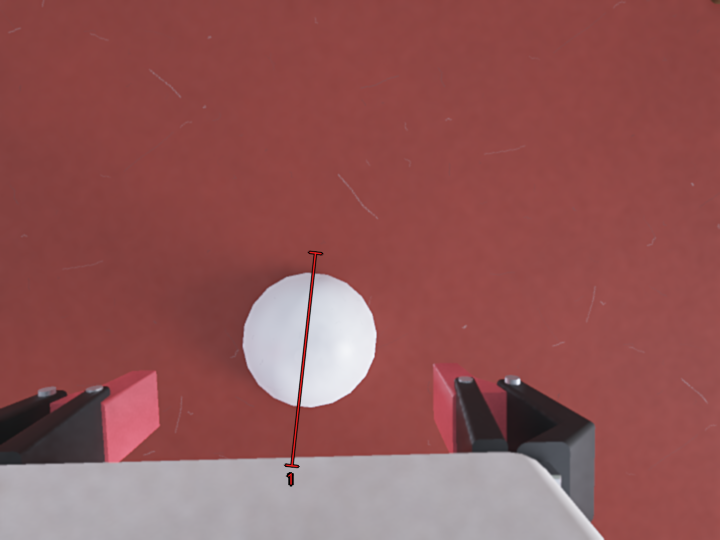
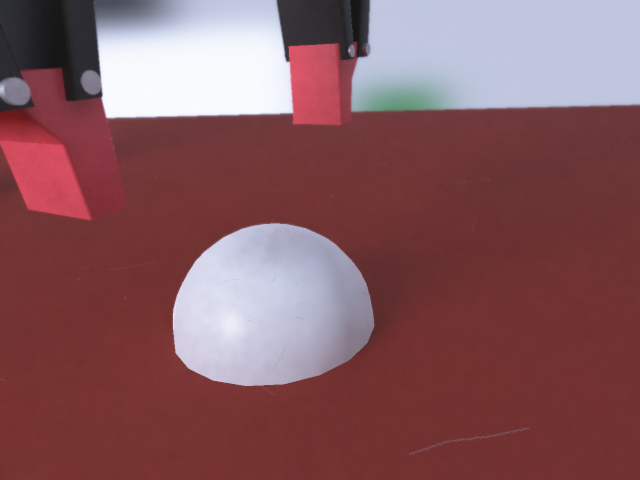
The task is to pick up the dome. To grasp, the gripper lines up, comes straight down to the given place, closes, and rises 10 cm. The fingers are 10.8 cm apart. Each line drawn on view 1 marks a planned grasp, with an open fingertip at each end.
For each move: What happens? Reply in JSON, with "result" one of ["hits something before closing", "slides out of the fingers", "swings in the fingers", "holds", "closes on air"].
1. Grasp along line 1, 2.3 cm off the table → {"result": "slides out of the fingers"}
